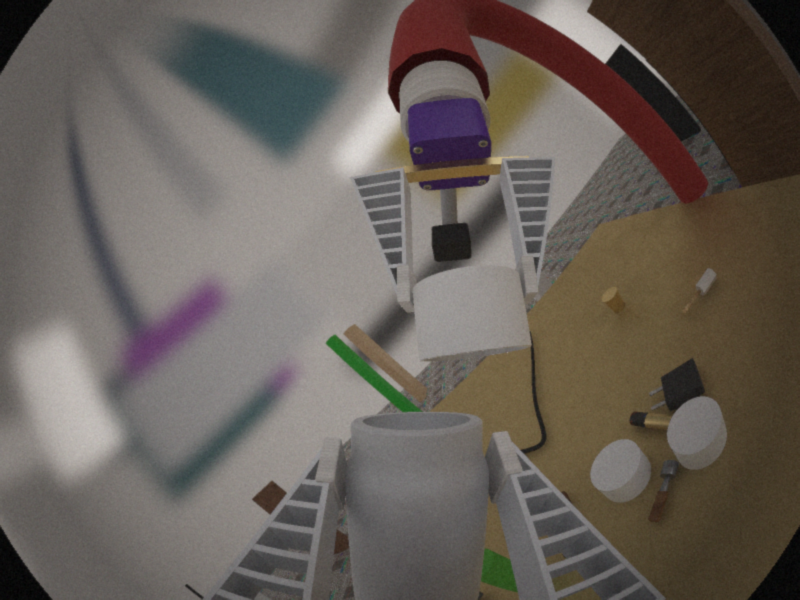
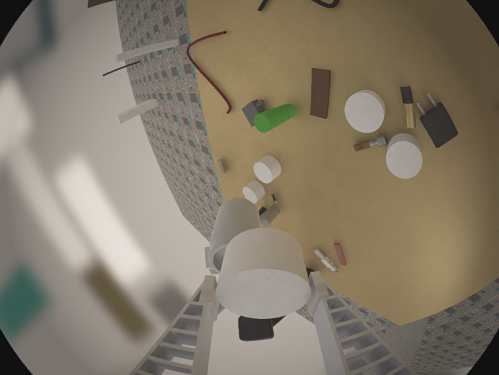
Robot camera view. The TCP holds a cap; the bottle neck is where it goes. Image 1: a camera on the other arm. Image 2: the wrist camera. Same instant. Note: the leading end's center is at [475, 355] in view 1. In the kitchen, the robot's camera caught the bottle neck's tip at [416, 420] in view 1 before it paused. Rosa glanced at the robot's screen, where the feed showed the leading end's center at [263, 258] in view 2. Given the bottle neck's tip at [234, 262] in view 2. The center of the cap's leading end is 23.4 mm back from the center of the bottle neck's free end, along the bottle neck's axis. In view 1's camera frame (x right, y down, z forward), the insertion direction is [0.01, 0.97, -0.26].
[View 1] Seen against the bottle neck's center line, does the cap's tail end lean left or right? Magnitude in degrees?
left, 4°

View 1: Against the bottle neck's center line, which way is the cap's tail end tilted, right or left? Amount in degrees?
left, 4°

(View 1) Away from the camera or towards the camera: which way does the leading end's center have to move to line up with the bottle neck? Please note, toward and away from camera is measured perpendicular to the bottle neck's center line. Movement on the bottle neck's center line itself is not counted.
towards

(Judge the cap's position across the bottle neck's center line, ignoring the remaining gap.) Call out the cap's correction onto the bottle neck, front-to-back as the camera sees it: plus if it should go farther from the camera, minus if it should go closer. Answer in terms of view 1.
-27 mm

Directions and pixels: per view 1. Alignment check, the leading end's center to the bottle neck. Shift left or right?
left

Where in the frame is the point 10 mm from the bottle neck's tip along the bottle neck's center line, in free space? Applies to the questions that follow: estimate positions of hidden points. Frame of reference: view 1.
[416, 391]

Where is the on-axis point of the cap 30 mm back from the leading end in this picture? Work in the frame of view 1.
[466, 289]

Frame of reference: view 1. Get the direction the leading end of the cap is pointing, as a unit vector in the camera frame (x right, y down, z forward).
[0.08, 0.96, -0.27]

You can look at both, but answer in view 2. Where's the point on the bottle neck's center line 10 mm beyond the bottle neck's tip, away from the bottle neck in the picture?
[233, 271]

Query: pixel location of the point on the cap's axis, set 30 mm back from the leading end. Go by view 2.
[263, 296]

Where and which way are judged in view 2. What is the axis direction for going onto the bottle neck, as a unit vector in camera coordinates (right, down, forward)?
[-0.01, -0.37, 0.93]

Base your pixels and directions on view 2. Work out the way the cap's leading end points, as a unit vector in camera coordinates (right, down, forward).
[0.06, -0.38, 0.92]

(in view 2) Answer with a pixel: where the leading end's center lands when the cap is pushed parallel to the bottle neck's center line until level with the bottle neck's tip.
[261, 236]

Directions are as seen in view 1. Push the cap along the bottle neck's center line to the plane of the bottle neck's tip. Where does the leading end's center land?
[477, 408]

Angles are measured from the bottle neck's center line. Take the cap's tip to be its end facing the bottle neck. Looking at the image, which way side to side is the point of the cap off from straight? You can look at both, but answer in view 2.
Right

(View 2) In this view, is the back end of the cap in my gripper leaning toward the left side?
Yes

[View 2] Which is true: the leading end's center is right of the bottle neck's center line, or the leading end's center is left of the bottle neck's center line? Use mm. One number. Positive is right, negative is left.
21
